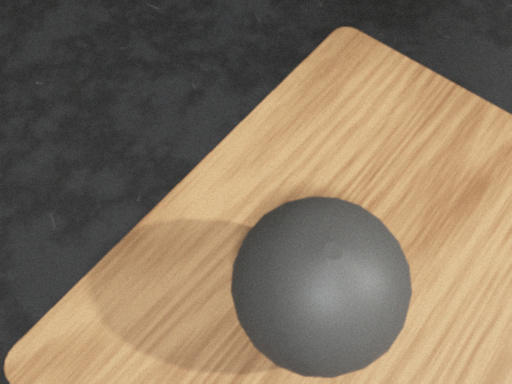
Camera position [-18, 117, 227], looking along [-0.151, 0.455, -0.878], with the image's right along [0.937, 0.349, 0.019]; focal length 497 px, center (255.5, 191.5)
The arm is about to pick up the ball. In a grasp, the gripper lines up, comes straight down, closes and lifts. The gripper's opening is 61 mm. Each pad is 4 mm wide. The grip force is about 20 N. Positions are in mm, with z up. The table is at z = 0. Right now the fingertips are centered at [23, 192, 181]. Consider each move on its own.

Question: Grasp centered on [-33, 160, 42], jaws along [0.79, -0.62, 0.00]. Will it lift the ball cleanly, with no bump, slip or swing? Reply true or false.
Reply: false

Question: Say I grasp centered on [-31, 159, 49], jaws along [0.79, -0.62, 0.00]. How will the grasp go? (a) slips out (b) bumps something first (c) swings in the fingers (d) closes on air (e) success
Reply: a
